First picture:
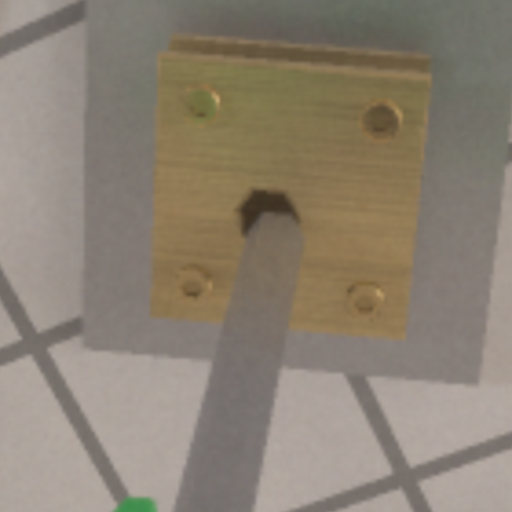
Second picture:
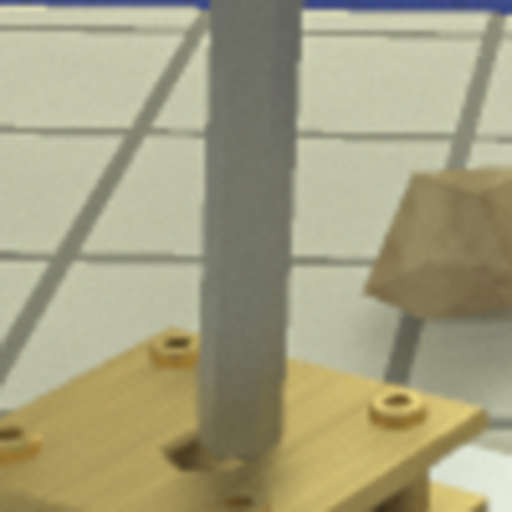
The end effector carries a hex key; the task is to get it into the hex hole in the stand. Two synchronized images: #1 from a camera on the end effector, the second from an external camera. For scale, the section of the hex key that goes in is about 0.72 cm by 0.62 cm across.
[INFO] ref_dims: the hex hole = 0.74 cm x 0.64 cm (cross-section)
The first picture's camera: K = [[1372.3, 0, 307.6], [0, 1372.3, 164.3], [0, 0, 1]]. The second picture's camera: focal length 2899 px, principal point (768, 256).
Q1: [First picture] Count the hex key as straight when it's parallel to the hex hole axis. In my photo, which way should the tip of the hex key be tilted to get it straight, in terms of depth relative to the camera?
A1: Away from the camera

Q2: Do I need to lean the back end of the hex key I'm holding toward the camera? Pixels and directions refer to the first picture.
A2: Yes.

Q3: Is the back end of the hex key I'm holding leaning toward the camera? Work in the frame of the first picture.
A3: No.

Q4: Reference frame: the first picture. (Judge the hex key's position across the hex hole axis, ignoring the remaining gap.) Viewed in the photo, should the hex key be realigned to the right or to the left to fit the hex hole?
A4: Left

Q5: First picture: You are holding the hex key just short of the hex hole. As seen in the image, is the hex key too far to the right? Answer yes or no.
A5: Yes

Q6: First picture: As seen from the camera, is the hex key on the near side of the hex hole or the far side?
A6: far
